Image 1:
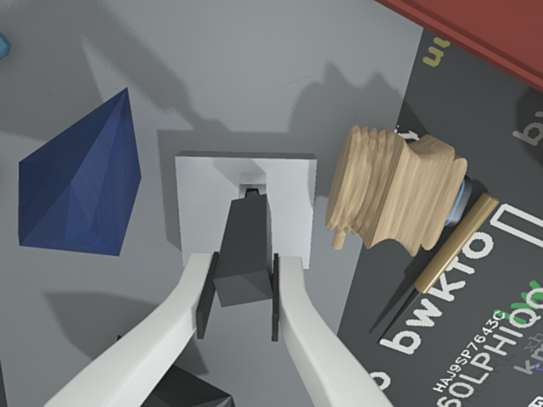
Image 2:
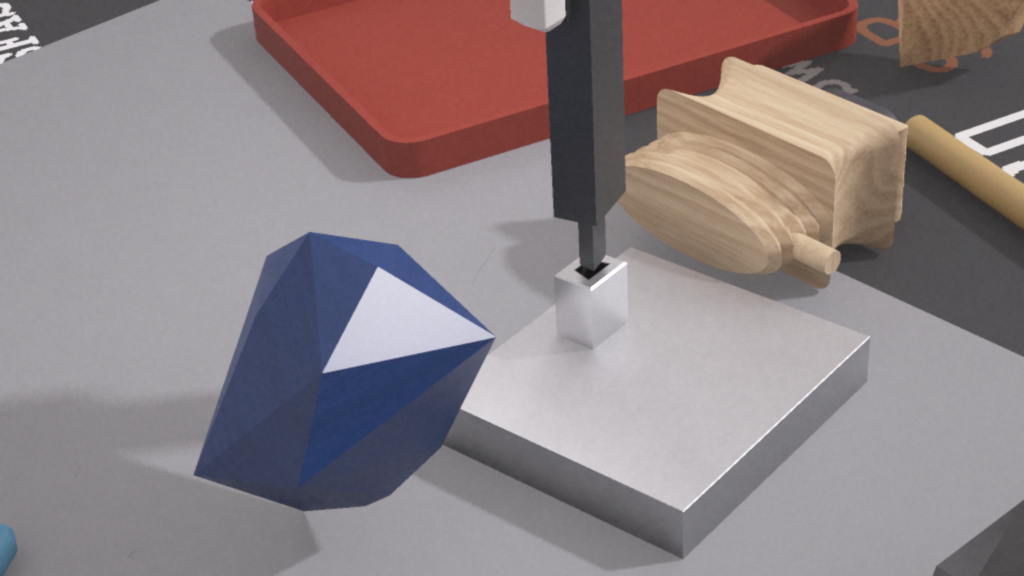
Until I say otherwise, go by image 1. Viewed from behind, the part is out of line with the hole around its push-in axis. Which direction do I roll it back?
Clockwise
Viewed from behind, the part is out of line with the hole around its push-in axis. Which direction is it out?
Counterclockwise
